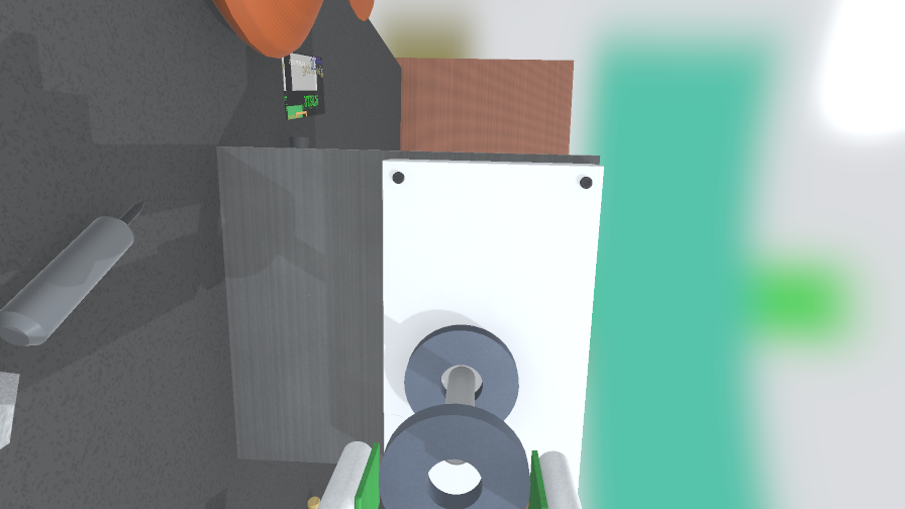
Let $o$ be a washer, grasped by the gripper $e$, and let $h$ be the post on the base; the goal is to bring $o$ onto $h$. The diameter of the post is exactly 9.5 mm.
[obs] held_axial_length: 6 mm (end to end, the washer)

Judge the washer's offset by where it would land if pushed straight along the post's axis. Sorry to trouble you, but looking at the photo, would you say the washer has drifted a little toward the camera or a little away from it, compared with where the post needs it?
away
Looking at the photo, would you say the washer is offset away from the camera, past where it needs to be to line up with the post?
Yes
